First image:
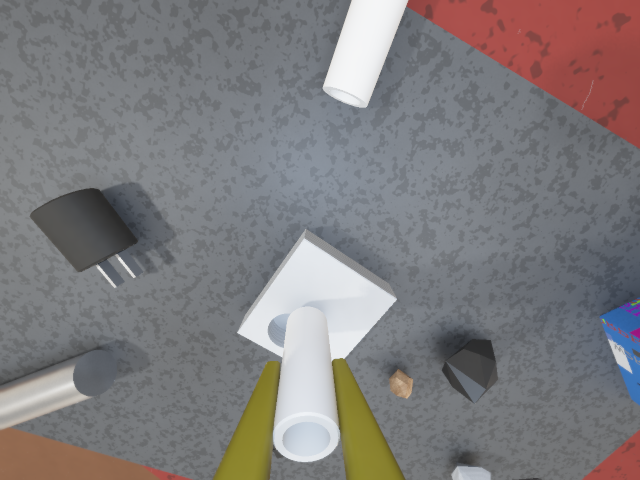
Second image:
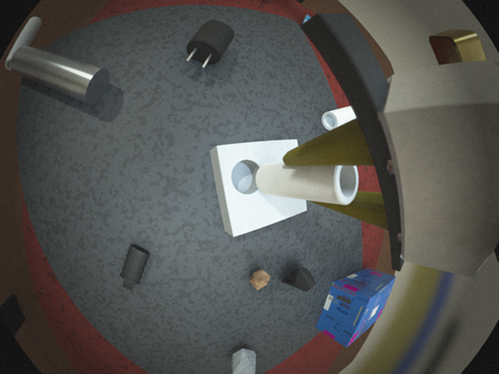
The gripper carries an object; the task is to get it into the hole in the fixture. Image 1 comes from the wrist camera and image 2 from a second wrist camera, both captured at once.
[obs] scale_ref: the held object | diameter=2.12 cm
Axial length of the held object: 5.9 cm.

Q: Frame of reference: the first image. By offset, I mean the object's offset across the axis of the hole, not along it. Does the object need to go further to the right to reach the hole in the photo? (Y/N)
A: N

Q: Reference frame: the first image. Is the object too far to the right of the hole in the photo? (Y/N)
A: Y

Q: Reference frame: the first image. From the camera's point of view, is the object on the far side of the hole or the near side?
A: The near side

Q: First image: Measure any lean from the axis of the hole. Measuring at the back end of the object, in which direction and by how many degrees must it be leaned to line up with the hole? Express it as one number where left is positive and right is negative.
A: +2°

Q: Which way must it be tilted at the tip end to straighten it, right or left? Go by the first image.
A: right
